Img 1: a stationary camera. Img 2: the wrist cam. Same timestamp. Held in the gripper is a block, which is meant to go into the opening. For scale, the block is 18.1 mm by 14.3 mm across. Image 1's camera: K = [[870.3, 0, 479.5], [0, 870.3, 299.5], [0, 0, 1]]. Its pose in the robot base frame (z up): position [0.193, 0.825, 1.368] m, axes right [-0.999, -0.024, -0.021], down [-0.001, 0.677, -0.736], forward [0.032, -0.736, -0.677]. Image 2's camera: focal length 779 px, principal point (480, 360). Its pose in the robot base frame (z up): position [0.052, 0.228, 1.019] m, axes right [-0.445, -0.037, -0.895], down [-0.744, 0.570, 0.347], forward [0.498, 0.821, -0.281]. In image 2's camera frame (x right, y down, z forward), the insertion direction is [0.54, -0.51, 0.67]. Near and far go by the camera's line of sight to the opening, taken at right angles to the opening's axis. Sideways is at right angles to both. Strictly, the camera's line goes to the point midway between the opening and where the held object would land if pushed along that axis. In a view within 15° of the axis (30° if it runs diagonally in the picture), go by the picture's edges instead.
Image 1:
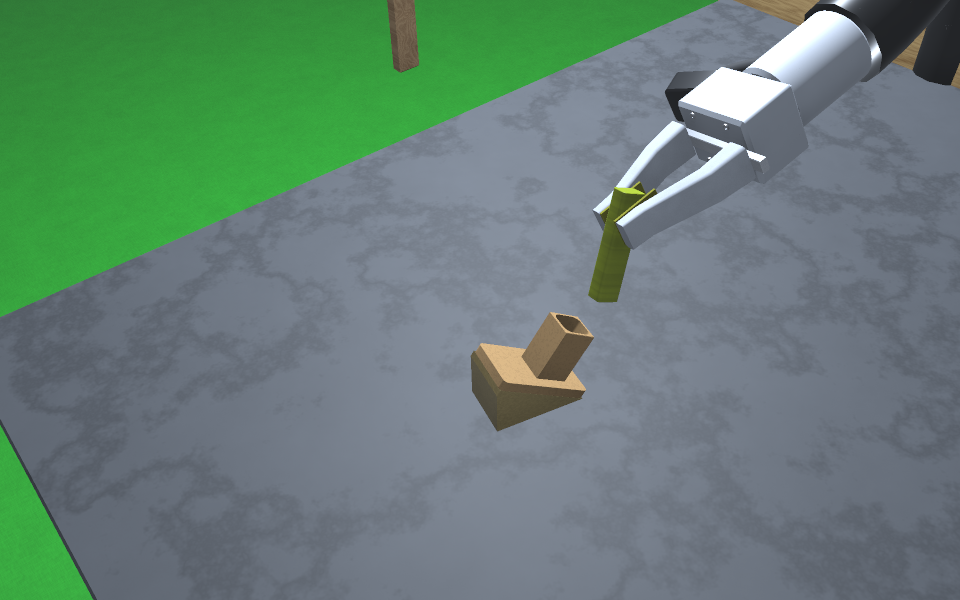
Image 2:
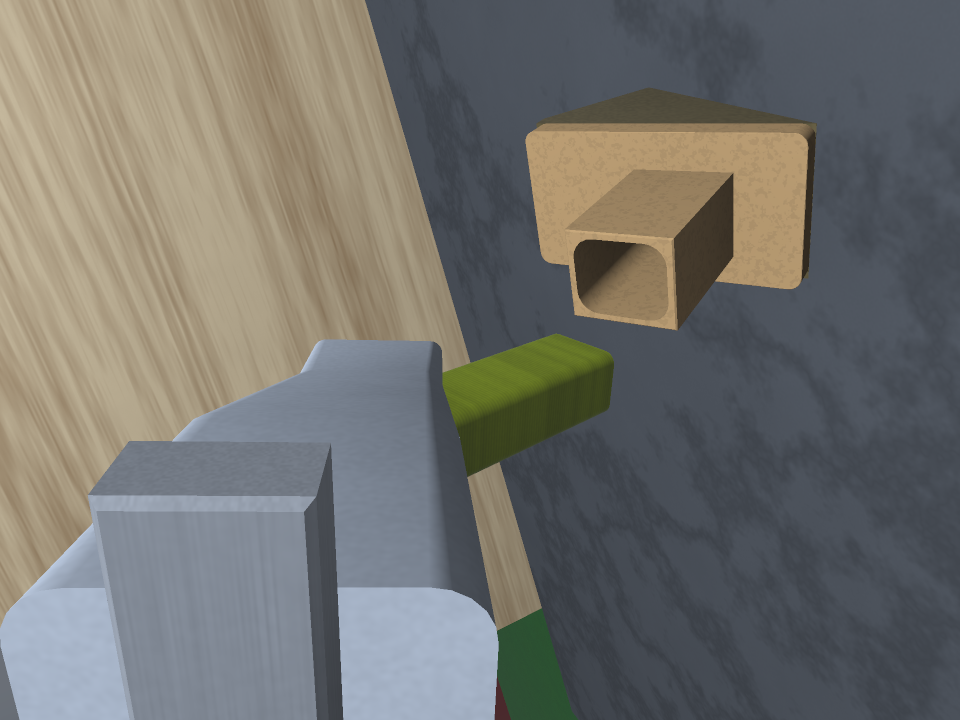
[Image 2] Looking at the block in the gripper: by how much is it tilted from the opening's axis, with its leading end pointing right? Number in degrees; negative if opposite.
18
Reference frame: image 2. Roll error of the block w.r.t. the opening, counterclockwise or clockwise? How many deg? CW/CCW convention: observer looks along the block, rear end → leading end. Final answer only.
Clockwise, 4°
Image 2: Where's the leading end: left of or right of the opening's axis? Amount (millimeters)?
Right, 7.3 mm
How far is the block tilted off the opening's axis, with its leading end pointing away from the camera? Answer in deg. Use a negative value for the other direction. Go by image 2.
4
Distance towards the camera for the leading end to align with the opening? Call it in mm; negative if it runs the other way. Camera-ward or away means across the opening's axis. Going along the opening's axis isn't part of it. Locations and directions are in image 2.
3.5
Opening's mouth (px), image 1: (572, 324)
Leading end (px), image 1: (602, 298)
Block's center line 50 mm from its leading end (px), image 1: (619, 231)
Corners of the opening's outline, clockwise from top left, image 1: (553, 313), (577, 317), (591, 335), (567, 331)
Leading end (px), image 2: (579, 371)
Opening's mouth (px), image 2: (620, 280)
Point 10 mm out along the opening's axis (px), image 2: (602, 299)
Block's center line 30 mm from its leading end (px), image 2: (483, 411)
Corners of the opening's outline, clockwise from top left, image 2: (571, 237), (665, 245), (669, 323), (579, 310)
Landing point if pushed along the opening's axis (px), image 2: (634, 308)
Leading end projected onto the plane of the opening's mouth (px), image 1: (580, 331)
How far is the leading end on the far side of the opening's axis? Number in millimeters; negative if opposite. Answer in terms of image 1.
-2.2
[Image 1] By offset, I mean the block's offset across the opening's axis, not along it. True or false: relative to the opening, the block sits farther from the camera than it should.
False
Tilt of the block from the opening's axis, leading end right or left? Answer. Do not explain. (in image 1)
Right
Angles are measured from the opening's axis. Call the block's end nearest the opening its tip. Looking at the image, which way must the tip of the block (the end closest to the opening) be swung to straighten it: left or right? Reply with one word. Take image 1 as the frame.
left
